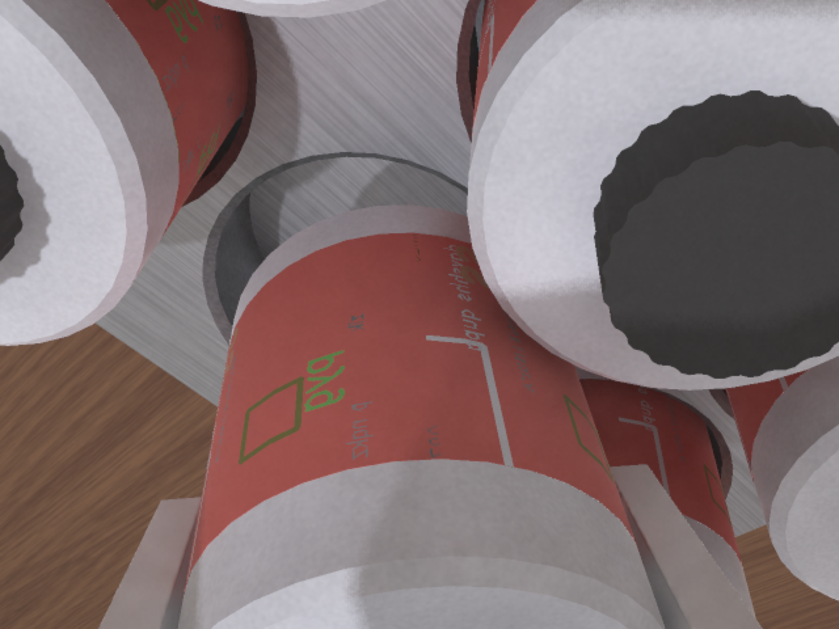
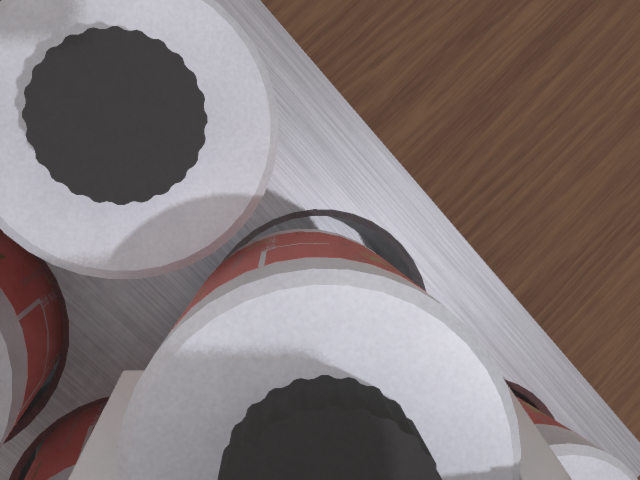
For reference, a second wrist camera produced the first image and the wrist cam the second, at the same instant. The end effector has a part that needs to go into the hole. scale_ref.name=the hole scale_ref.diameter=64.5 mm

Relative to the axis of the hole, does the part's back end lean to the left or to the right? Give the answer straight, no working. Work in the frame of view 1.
Right

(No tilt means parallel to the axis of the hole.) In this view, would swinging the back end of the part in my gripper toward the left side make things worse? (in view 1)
No

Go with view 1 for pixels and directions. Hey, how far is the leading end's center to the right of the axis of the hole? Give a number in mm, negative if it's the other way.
+7

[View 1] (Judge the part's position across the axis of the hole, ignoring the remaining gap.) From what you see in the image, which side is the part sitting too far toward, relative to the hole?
The right

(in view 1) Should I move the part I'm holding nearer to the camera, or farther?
I should move it farther.

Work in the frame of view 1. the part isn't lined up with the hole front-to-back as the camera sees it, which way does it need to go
back, away from the camera

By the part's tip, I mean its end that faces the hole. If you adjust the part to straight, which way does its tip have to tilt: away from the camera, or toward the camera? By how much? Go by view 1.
Toward the camera, 2.9 degrees

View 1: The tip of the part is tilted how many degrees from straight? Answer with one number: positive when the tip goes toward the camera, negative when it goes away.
-2.9°
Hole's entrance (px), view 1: (366, 303)
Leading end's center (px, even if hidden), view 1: (395, 338)
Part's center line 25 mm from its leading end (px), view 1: (402, 431)
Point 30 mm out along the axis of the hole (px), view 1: (342, 406)
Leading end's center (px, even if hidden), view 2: (303, 341)
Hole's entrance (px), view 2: (320, 327)
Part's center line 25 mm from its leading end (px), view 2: (308, 370)
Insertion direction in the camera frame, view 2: [-0.23, -0.09, 0.97]
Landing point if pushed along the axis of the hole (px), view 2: (295, 331)
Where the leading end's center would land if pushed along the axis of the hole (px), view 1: (402, 301)

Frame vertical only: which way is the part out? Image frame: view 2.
Toward the bottom
